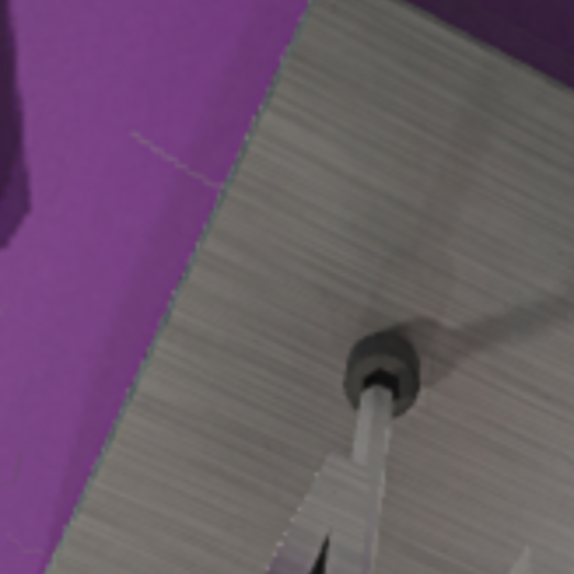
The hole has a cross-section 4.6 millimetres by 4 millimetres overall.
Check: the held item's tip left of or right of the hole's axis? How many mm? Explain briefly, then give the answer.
Tip at (377, 399), hole at (381, 387)
Gap along the axis ≈ 1.9 mm
Pushed straight in, it lands at (378, 392)
Its miss has a component of 2.4 px left
Scale that way ≈ 8.85 px/mm
Offset = 2.4 / 8.85 = 0.3 mm
Final answer: 0.3 mm left
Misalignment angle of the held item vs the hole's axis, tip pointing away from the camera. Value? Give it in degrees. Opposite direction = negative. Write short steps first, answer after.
If it were straight, the held item would be seen about 25° from end-on
It's seen about 27° from end-on
Its back end leans 27 - 25 = 2° away from the camera, so its tip points toward the camera
Final answer: -2
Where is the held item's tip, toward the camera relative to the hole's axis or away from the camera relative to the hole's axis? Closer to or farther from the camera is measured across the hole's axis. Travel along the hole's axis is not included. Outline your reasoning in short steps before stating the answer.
Tip at (377, 399), hole at (381, 387)
Gap along the axis ≈ 1.9 mm
Pushed straight in, it lands at (378, 392)
Its miss has a component of 5.3 px away from the camera
Scale that way ≈ 8.09 px/mm
Offset = 5.3 / 8.09 = 0.7 mm
Final answer: Away
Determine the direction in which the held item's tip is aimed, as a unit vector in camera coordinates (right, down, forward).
[0.03, -0.52, 0.85]
